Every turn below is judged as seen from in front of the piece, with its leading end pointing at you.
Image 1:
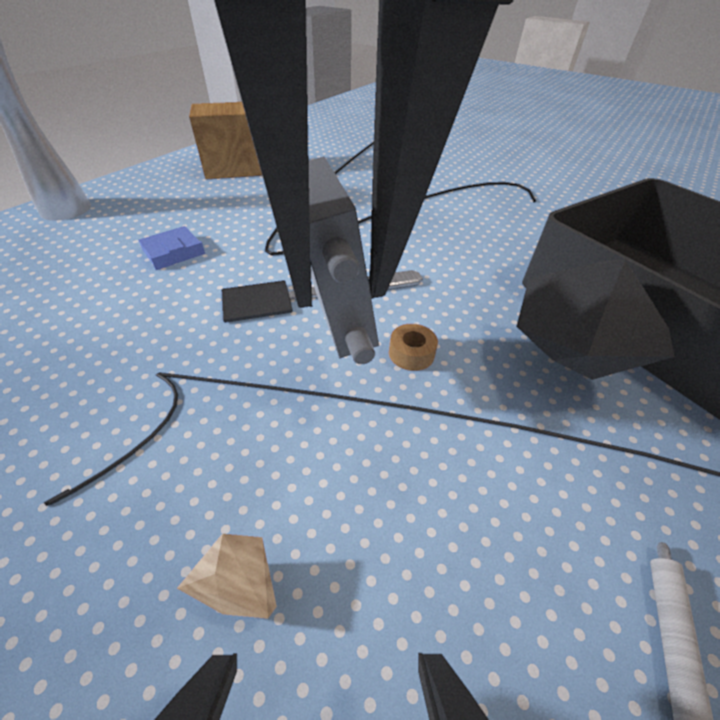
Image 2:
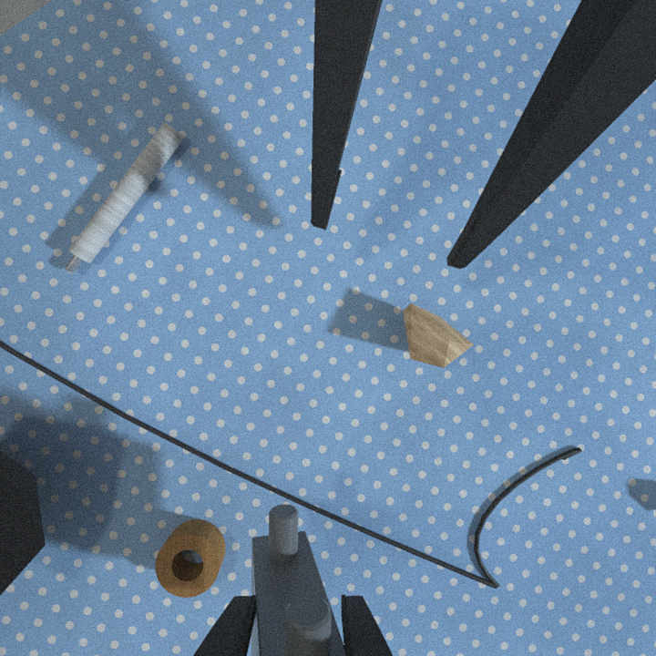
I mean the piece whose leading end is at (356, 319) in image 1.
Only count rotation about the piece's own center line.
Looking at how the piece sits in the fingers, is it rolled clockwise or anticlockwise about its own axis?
Anticlockwise
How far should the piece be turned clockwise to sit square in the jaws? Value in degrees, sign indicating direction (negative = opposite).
+12.4
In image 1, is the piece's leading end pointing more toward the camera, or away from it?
Toward
